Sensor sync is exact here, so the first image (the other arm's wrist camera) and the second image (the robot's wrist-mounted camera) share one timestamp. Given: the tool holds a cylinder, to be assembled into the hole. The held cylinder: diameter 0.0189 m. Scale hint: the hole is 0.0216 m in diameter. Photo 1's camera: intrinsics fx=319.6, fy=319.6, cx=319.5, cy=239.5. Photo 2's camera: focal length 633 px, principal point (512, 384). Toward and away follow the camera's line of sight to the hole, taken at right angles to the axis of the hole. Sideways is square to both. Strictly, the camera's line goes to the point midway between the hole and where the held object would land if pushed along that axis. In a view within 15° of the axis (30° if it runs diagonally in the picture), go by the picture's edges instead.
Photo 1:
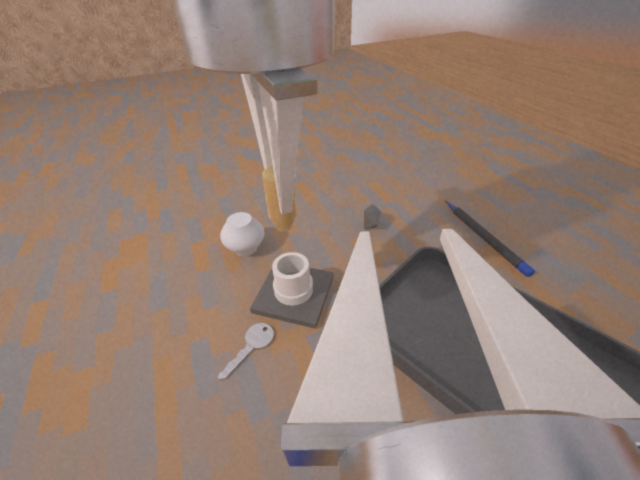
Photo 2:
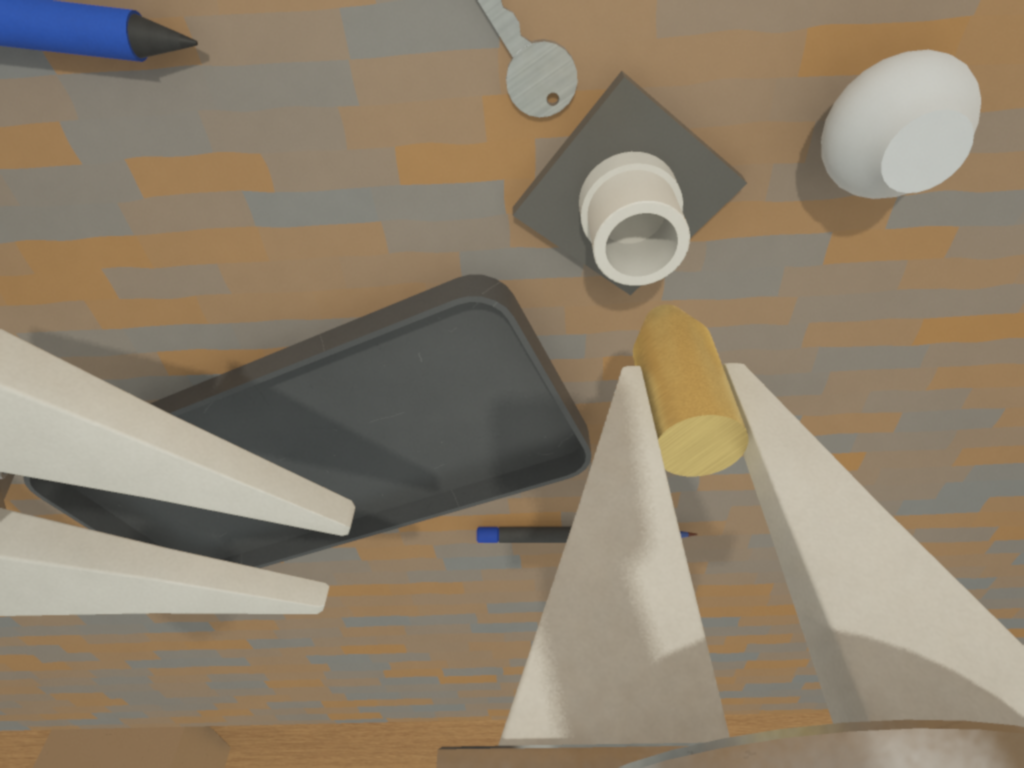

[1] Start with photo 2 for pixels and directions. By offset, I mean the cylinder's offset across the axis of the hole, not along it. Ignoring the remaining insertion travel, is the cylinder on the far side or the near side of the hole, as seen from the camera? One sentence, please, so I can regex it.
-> It is on the near side.
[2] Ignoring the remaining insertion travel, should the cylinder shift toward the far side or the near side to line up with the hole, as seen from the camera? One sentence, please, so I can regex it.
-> It should shift toward the far side.
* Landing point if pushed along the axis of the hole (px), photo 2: (640, 242)
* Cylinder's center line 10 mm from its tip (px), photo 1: (282, 215)
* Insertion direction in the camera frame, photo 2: [0.00, -0.67, 0.74]
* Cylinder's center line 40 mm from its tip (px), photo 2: (698, 437)
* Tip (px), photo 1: (284, 227)
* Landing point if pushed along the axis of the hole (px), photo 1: (289, 265)
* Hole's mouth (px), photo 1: (290, 264)
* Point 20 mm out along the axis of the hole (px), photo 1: (288, 245)
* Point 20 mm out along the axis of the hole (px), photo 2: (652, 283)
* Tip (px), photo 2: (663, 320)
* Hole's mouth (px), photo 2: (641, 246)
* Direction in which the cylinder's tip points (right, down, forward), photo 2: [0.00, -0.68, 0.73]
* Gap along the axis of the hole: 38.5 mm
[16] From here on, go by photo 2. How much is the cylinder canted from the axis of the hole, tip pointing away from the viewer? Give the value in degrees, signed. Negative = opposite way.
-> -1
